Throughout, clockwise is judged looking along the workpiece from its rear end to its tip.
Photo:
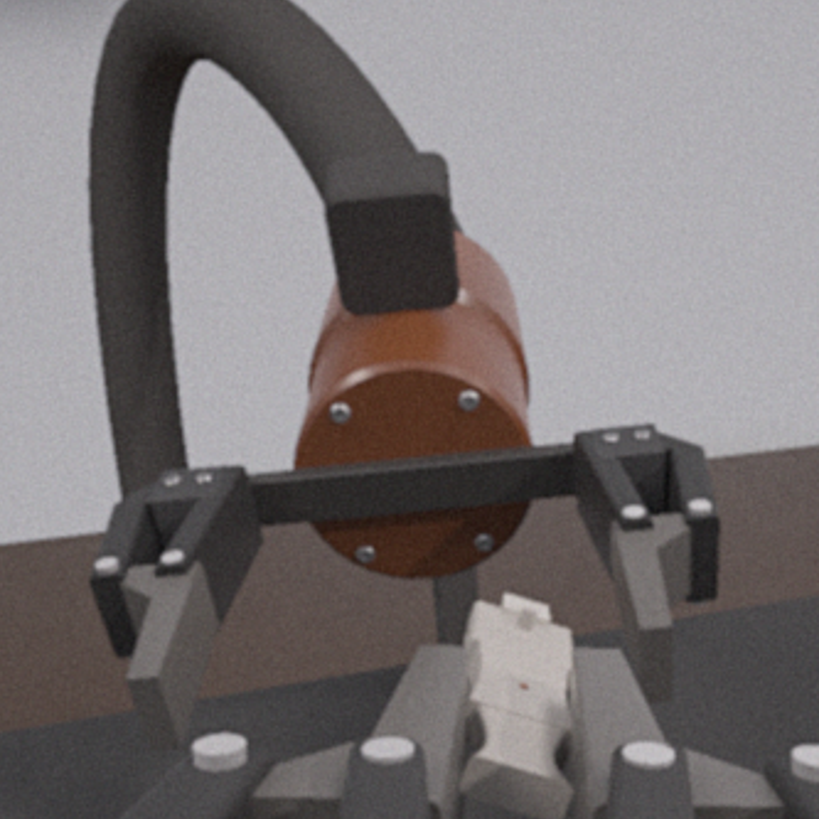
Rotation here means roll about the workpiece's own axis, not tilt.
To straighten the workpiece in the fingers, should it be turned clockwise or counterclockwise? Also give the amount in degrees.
counterclockwise, 17 degrees
